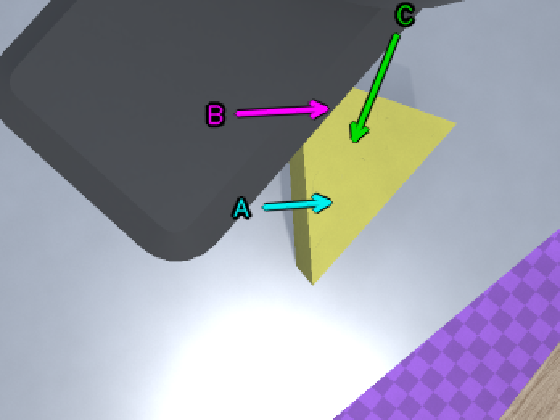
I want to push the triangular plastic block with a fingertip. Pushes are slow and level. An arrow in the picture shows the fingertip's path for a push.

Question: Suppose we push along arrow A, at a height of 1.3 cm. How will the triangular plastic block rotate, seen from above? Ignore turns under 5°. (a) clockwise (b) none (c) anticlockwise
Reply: c
